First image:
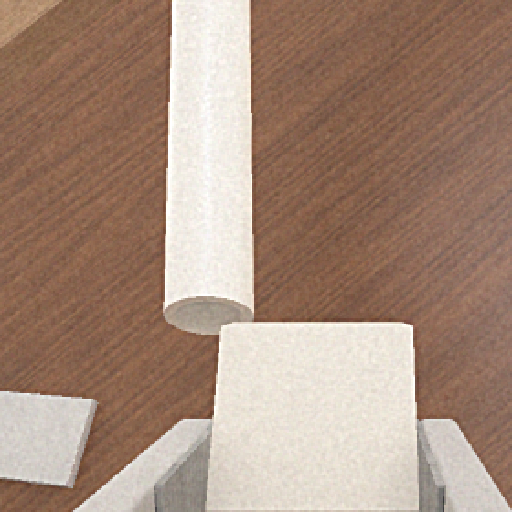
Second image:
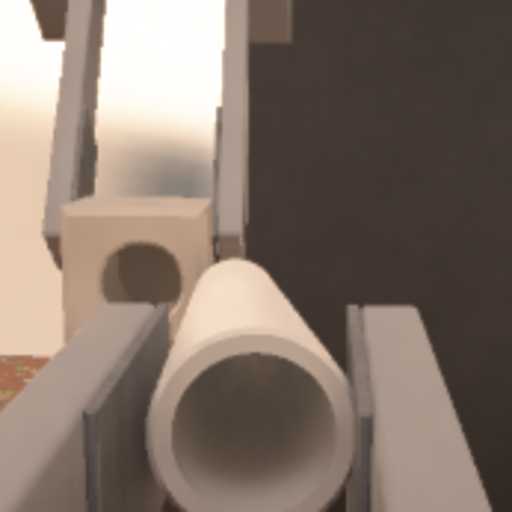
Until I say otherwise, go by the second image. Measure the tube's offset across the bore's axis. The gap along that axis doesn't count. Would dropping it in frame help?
No

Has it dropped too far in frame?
Yes

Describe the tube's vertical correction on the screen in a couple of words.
Move it up

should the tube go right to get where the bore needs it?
no

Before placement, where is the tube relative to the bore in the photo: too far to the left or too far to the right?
It's too far to the right.

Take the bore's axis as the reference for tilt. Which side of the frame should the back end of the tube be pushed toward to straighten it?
Left

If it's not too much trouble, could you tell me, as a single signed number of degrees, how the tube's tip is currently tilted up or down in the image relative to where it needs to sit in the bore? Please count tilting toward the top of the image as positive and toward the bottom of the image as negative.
-4.9°

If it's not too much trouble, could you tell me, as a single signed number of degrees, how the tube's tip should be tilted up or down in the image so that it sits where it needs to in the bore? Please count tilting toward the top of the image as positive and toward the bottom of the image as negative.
+4.9°
